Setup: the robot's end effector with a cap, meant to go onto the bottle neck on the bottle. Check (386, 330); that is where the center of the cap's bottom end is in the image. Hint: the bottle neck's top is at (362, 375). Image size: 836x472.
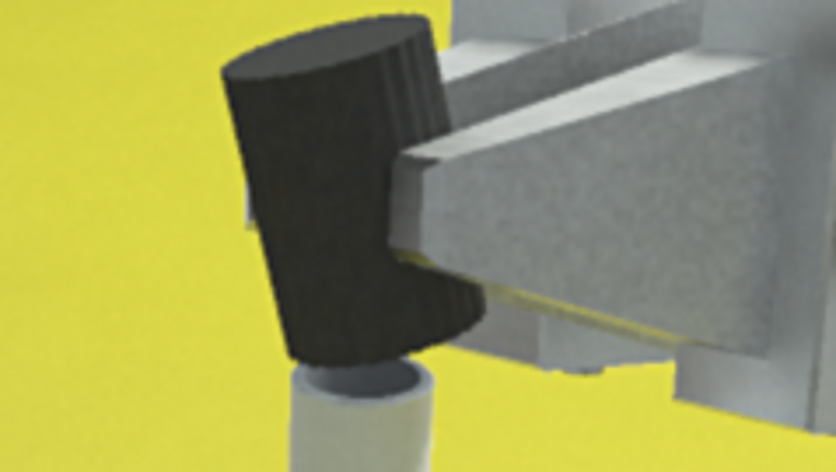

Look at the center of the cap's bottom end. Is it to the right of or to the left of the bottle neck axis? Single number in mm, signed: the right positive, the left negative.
+1.8
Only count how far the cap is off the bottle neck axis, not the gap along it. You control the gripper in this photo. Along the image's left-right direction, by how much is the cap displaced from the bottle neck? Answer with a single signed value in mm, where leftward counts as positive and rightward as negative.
-1.8 mm
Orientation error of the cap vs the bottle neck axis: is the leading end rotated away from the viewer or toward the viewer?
toward
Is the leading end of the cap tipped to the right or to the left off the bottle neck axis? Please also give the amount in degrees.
14° right
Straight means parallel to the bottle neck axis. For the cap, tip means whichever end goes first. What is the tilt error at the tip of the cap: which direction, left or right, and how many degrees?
Right, 14°
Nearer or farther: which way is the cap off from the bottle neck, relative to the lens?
Farther
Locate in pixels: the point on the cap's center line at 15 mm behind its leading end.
(347, 149)
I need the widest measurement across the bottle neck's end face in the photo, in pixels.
144
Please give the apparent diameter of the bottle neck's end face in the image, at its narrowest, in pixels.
55
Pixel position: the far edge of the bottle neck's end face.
(364, 348)
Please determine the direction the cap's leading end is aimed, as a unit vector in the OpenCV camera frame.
[0.23, 0.85, 0.47]
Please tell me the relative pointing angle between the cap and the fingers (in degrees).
107
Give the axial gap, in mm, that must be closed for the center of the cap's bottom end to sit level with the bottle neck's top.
3.5 mm
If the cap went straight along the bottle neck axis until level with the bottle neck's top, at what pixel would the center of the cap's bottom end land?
(384, 370)
